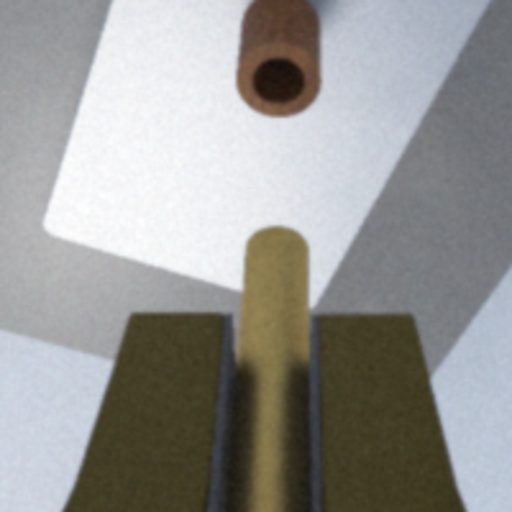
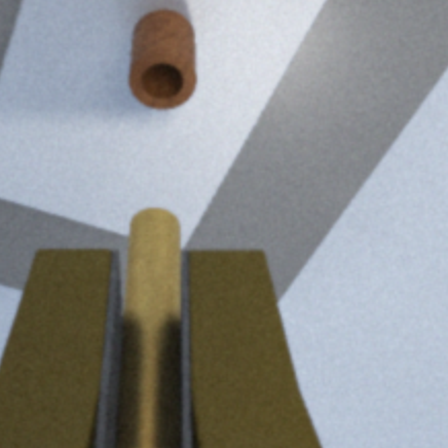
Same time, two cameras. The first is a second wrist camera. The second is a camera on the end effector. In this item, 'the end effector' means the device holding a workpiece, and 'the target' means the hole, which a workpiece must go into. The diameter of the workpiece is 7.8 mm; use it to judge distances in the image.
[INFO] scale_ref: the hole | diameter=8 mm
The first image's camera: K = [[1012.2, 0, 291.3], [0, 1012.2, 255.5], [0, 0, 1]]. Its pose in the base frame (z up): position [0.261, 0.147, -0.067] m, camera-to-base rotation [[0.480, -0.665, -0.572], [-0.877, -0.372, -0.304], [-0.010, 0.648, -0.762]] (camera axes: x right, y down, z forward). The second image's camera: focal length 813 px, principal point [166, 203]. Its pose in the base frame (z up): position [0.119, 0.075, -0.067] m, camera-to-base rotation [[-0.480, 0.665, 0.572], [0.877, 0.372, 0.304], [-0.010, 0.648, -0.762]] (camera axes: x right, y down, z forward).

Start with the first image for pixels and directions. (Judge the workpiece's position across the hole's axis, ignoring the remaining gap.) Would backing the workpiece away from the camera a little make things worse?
No

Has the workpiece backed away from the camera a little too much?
No
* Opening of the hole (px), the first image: [278, 81]
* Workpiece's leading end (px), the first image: [276, 250]
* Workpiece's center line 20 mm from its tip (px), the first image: [272, 375]
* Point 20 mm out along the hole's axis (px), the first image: [275, 158]
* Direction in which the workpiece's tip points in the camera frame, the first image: [0.01, -0.65, 0.76]
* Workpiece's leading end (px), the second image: [154, 226]
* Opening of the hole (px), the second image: [162, 81]
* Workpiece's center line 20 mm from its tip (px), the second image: [151, 327]
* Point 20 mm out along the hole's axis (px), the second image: [161, 144]
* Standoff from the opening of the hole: 40.1 mm
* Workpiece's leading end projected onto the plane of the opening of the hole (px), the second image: [159, 84]
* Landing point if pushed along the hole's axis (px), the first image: [282, 76]
